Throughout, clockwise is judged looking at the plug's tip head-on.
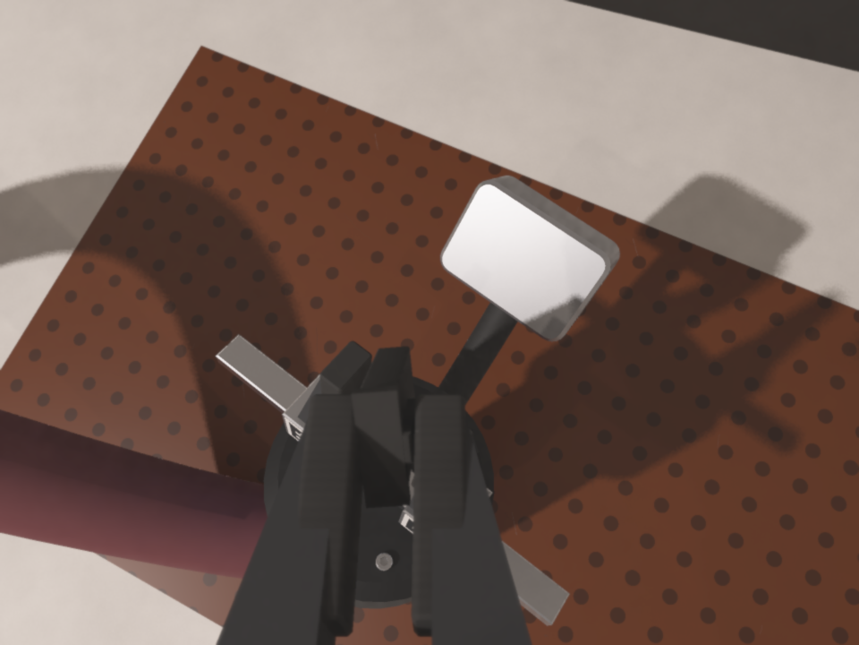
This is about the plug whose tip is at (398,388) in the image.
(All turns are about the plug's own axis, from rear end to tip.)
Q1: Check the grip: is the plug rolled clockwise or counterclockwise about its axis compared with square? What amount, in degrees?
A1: clockwise, 5°
